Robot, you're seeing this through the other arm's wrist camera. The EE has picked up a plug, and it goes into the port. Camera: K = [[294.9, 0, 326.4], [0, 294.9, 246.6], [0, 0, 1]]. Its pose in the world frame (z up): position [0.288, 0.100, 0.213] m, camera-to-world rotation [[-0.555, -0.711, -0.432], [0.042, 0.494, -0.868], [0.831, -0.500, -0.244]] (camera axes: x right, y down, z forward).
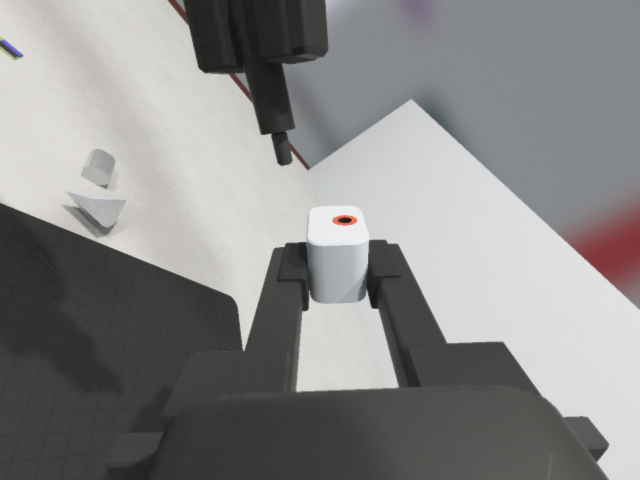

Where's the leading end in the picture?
[285, 164]

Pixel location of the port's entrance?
[344, 220]

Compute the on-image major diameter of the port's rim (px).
15

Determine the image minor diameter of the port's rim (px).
6

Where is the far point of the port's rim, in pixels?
[344, 217]

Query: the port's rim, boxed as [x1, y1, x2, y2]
[337, 217, 352, 223]

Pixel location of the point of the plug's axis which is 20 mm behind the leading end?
[271, 102]

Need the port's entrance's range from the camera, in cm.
11.9 cm

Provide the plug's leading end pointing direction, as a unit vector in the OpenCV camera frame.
[0.17, 0.89, 0.43]

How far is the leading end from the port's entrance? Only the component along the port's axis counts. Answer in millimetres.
23.4 mm

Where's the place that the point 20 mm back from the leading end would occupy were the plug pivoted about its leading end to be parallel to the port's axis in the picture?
[279, 101]

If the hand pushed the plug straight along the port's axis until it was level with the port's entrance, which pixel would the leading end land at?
[291, 224]

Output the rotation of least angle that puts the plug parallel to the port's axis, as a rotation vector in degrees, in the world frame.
[-2, -8, 4]

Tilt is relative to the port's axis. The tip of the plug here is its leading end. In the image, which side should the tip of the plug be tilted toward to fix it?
Left

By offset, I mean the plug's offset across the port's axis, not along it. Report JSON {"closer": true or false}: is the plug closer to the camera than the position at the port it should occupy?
{"closer": true}

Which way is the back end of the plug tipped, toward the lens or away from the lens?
Away from the lens

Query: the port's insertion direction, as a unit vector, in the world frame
[-0.85, 0.00, -0.53]
